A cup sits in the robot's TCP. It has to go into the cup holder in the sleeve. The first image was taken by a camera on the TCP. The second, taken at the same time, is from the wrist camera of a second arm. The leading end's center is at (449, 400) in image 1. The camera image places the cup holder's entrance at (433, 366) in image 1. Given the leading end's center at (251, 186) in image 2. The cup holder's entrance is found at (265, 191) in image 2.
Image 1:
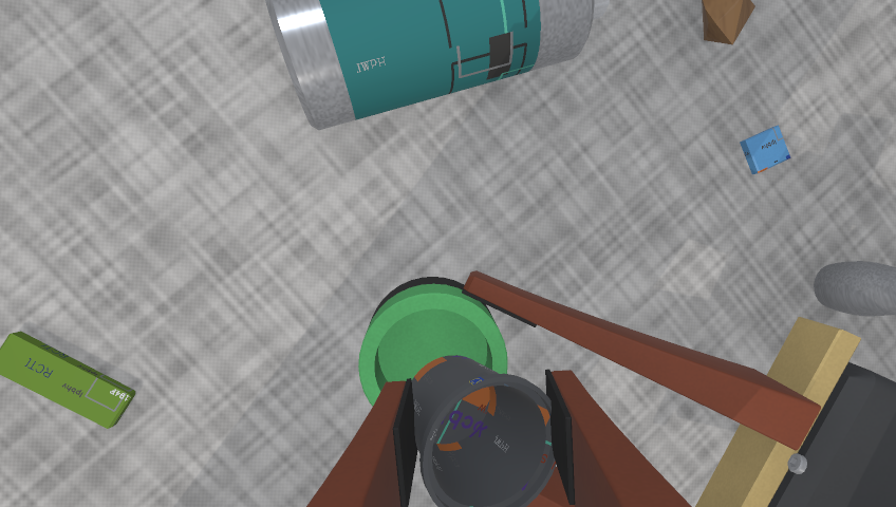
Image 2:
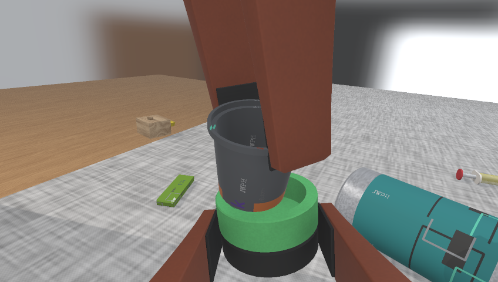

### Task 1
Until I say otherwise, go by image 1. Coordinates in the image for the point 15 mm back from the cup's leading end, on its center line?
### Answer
(472, 425)
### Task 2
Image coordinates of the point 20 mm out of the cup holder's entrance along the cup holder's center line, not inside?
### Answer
(435, 399)
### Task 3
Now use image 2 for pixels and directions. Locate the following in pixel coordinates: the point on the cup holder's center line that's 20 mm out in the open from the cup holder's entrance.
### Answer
(261, 143)
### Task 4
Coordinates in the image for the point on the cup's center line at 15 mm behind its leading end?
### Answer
(255, 153)
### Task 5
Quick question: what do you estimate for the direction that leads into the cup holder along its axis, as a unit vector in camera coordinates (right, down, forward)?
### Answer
[0.09, 0.94, 0.32]
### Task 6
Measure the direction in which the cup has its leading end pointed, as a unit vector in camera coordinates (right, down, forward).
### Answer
[-0.07, 0.83, 0.55]
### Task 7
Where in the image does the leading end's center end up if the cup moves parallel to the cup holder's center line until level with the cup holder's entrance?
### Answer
(253, 201)
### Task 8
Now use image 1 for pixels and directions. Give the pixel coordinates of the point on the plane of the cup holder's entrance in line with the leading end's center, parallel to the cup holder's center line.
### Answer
(448, 391)
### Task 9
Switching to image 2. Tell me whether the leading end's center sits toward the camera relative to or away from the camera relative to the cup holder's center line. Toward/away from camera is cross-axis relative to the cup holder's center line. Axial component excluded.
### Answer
Toward
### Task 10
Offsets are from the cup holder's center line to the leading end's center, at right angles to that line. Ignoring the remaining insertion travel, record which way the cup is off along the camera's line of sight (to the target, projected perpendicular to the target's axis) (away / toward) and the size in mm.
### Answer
Toward, 6 mm
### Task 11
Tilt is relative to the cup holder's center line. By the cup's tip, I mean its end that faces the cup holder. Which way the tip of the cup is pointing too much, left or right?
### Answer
It points too much to the left.
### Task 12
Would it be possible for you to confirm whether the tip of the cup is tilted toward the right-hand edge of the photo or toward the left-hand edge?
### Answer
It is tilted toward the left-hand edge.
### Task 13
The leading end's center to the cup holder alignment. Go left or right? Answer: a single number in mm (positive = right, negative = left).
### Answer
+5
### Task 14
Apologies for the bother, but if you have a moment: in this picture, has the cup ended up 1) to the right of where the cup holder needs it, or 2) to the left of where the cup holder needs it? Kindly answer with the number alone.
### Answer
2
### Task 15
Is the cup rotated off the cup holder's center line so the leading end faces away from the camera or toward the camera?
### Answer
Away
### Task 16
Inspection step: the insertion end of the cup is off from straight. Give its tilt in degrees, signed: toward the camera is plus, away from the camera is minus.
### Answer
-15°
